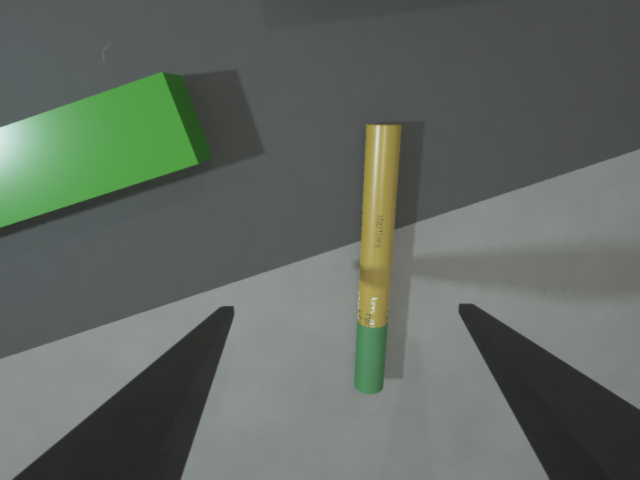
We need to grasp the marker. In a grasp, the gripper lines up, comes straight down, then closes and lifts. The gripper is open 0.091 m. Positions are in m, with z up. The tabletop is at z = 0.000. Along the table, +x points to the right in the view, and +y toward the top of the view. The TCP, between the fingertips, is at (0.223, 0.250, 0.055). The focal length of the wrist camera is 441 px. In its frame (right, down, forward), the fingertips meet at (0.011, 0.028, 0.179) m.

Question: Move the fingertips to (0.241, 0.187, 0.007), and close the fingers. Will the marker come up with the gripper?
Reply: Yes

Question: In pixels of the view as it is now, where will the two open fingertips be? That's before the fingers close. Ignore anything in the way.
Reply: (289, 373) and (453, 372)

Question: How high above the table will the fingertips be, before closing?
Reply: 0.007 m

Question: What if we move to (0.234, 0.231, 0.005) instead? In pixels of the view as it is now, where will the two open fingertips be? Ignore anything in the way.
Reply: (274, 299) and (447, 297)

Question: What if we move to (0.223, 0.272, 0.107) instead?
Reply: (194, 324) and (523, 320)
